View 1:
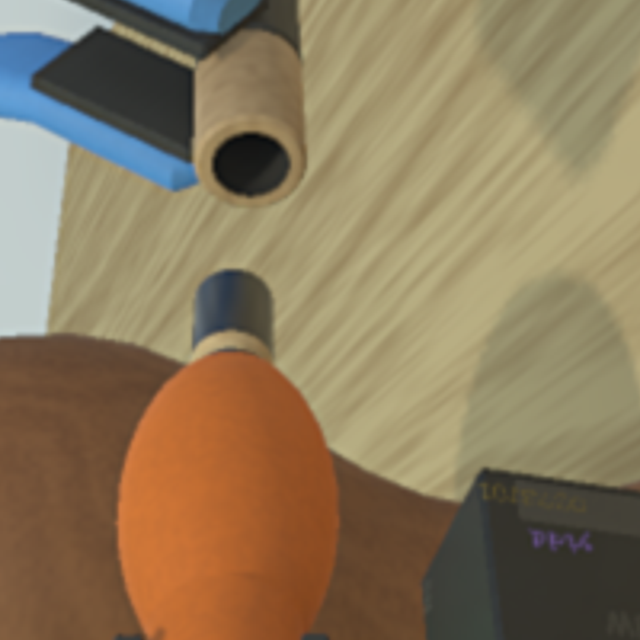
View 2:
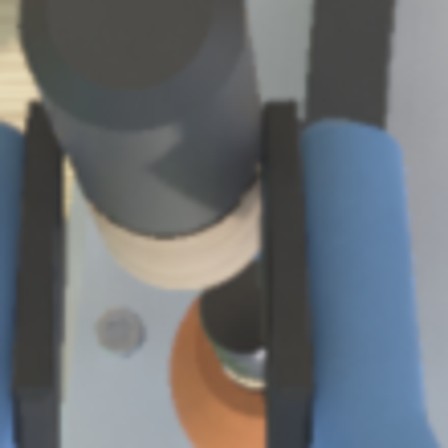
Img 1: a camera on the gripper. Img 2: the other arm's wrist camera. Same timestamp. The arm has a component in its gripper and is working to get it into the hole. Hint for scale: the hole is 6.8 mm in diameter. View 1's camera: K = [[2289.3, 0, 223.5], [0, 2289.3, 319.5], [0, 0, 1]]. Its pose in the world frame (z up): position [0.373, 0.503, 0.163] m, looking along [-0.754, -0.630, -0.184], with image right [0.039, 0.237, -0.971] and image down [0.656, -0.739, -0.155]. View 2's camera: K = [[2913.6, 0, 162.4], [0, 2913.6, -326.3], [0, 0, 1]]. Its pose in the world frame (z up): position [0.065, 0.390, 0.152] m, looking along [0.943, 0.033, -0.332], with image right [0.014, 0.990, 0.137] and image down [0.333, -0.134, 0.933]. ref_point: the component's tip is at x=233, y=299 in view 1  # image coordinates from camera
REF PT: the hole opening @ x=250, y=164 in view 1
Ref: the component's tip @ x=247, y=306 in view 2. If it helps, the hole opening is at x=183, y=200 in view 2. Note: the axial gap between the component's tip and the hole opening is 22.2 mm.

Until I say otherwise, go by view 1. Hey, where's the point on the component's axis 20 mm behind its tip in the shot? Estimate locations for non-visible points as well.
x=229, y=464
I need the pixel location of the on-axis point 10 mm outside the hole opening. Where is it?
x=252, y=234
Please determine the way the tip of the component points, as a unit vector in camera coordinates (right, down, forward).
[0.02, -0.57, 0.82]
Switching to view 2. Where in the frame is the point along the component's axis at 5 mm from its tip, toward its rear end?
x=254, y=322
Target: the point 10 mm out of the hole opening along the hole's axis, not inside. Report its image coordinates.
x=194, y=237
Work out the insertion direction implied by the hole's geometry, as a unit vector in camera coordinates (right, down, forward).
[-0.06, -0.37, -0.93]
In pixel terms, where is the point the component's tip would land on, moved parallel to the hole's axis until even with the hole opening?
x=231, y=234
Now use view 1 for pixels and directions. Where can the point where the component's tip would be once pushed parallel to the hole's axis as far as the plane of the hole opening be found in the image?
x=232, y=138
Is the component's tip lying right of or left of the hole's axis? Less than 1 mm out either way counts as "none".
left
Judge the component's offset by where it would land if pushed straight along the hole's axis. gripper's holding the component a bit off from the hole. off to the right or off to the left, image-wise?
to the left
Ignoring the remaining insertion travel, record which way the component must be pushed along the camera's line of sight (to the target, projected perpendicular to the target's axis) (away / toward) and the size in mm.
Away, 2.7 mm
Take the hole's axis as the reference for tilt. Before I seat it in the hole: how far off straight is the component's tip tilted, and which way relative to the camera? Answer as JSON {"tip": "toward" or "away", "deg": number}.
{"tip": "away", "deg": 3}
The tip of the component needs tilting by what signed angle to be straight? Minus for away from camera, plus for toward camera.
+3°
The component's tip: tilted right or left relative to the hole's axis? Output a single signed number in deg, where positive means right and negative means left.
1
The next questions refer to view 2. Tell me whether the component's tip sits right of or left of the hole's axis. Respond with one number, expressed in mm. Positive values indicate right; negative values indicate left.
2.5
